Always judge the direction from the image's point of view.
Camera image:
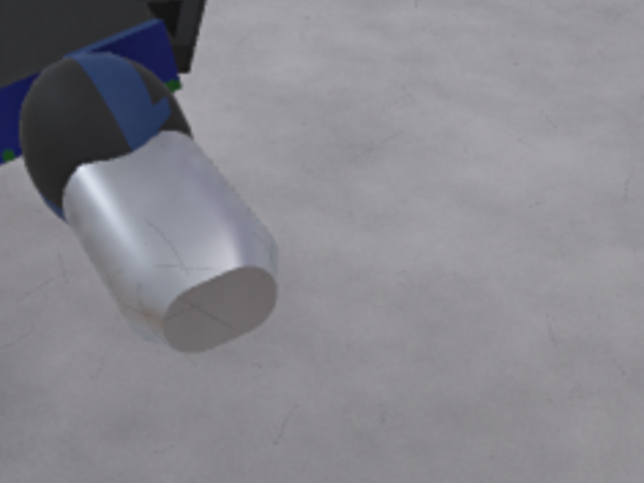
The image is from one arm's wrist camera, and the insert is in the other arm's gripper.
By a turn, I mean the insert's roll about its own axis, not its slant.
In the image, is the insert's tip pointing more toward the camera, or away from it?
toward
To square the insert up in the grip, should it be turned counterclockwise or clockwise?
clockwise
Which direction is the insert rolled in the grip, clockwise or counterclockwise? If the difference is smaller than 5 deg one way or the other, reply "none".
counterclockwise
